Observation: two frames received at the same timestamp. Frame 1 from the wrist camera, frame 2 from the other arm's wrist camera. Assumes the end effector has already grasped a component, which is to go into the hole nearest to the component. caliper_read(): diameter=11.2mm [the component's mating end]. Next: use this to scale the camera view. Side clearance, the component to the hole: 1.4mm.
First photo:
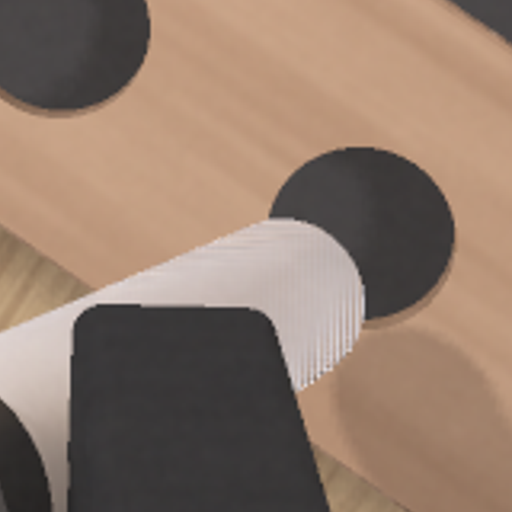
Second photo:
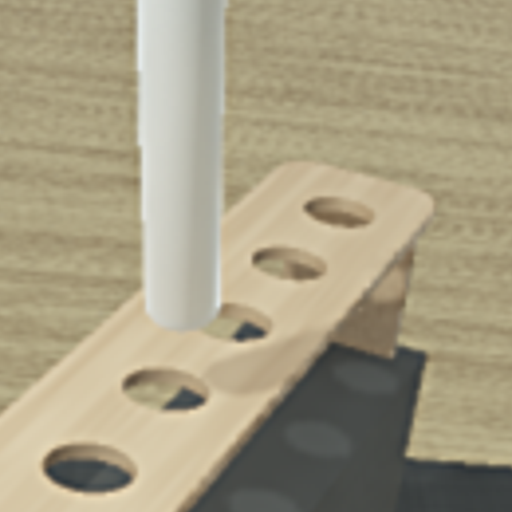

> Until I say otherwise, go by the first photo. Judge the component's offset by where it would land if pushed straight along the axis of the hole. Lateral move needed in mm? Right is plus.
5.2 mm
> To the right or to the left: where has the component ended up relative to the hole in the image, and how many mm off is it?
To the left, 5.2 mm
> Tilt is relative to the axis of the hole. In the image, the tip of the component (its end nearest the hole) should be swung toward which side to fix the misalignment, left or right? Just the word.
left
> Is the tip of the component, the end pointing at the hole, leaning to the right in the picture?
Yes
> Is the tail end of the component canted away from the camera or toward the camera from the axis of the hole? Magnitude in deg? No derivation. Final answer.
9 degrees toward
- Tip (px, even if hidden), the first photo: x=287, y=298
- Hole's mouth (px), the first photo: x=360, y=238
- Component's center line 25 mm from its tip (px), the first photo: x=192, y=351
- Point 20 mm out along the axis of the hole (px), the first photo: x=364, y=317
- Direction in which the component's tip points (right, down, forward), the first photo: [0.35, 0.04, 0.94]
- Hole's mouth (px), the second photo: x=166, y=389
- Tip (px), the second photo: x=182, y=309
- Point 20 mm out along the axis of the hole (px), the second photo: x=178, y=271
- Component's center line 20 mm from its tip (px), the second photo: x=182, y=197
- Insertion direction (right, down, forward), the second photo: [-0.11, 0.77, 0.63]
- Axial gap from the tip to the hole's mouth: 16.3 mm
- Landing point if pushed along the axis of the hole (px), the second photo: x=172, y=406
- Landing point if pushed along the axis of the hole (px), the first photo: x=290, y=236
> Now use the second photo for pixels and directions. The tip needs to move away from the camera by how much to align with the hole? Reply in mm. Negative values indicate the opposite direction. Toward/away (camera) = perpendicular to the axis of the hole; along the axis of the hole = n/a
5.1
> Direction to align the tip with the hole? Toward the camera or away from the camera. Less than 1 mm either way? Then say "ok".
Away
